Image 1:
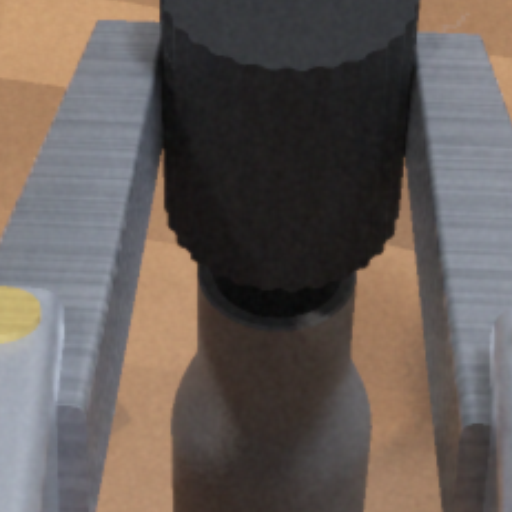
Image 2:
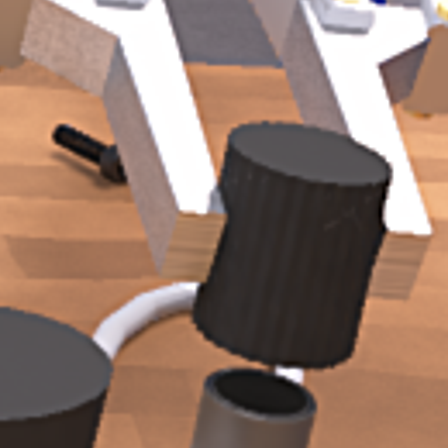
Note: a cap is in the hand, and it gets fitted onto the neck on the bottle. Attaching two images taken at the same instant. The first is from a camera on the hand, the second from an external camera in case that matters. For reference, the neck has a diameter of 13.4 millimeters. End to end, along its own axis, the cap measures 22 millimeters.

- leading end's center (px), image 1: (281, 202)
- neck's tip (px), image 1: (277, 267)
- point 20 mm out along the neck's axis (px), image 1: (284, 87)
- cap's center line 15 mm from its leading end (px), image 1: (287, 61)
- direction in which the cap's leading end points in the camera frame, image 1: [-0.02, 0.79, 0.61]
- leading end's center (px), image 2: (272, 332)
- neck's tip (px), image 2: (260, 392)
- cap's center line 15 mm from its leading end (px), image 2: (298, 211)
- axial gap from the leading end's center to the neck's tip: 7.6 mm
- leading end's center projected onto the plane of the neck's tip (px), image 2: (259, 392)
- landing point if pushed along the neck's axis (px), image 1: (279, 267)
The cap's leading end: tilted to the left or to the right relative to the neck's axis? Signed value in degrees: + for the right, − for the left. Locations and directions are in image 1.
0.0
